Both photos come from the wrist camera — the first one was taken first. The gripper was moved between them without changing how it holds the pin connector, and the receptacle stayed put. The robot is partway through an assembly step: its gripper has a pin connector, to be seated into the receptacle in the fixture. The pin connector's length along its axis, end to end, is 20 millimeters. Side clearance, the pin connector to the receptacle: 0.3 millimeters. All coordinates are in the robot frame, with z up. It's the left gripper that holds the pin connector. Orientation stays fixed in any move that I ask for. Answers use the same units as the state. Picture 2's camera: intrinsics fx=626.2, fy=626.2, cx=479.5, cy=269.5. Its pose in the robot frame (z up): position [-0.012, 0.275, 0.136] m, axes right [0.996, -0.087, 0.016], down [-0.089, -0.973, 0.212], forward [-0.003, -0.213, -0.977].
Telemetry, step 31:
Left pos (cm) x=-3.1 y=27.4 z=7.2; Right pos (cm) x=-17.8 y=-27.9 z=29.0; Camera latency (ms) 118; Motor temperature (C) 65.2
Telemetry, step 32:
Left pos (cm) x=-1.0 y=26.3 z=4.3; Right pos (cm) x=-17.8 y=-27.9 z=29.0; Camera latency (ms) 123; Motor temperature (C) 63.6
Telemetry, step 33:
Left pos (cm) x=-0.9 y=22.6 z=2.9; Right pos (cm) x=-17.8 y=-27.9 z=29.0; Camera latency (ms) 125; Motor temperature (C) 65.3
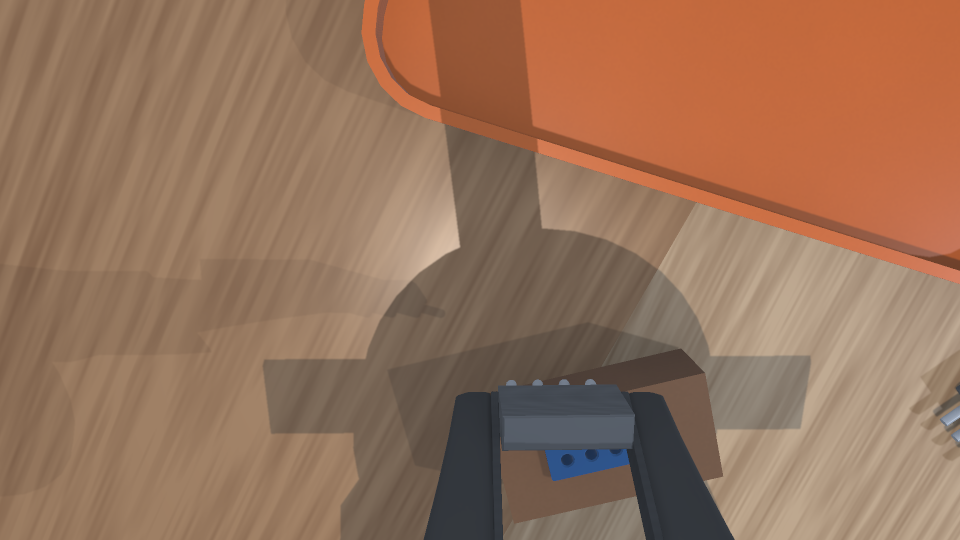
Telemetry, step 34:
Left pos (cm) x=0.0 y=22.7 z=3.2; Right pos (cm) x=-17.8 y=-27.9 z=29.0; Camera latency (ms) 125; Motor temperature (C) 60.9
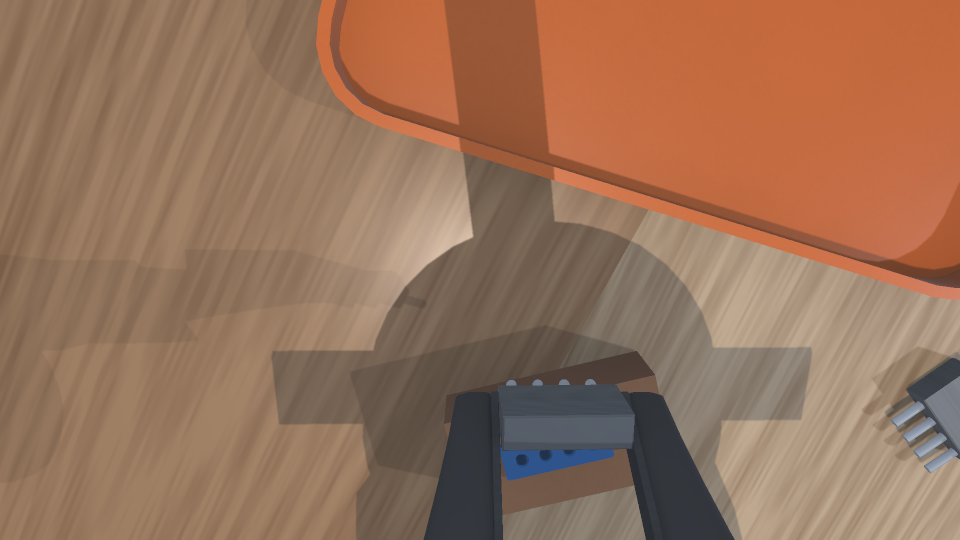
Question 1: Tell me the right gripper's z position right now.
29.0
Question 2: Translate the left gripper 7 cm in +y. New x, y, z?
x=0.0 y=29.7 z=3.2
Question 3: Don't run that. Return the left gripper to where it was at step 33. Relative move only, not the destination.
x=-0.9 y=-0.1 z=-0.3
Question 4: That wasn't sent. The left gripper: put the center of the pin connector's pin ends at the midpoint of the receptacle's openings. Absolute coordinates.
x=0.1 y=20.9 z=2.5
